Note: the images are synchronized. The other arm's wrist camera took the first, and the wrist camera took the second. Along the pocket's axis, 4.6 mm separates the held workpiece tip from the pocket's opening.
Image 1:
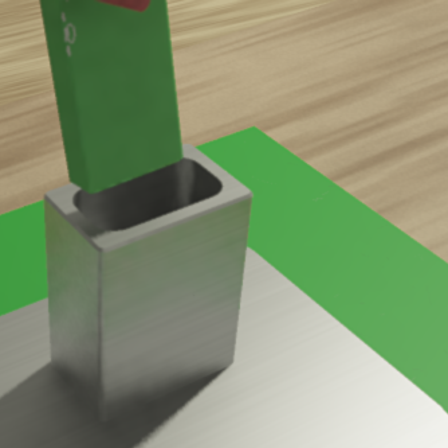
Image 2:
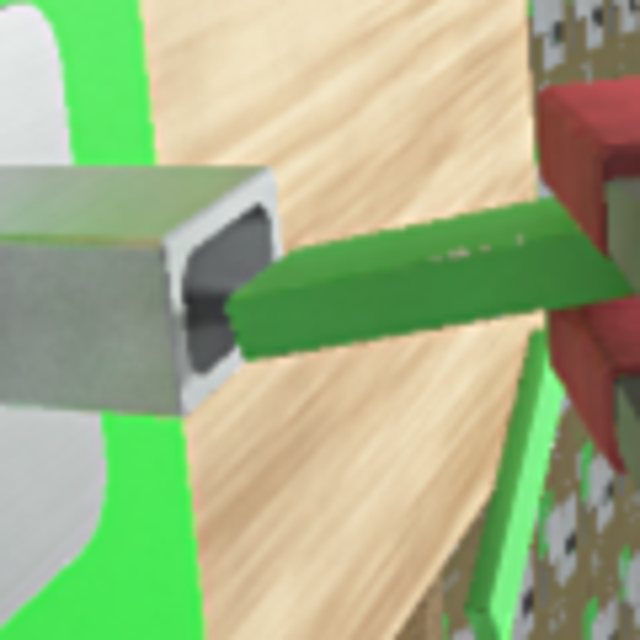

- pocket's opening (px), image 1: [148, 192]
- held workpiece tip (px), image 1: [127, 172]
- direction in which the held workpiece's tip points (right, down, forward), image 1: [0.15, 0.85, 0.51]
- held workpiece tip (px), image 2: [266, 304]
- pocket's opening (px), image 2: [231, 287]
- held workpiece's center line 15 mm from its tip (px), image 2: [433, 273]
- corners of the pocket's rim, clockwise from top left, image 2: [177, 259], [269, 193], [279, 311], [191, 388]
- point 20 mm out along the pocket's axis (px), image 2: [459, 295]
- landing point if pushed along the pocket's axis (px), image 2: [215, 302]
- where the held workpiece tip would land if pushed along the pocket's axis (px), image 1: [126, 201]
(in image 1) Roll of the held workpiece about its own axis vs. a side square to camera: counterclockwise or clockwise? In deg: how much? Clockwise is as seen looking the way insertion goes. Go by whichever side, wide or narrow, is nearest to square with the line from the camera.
counterclockwise, 29°
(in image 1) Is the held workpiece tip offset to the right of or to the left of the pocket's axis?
left
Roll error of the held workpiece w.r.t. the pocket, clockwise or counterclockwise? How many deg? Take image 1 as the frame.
0°
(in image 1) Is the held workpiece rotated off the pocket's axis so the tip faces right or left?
right
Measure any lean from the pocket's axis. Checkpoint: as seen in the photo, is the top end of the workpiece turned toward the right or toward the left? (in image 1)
left
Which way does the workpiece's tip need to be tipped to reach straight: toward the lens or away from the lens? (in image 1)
Away from the lens, by 10°.
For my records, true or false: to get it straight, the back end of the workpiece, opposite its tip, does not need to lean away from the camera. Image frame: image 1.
True
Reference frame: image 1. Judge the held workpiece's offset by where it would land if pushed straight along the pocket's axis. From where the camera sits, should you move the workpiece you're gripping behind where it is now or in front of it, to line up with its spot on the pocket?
Behind
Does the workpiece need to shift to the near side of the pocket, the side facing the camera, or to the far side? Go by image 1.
far
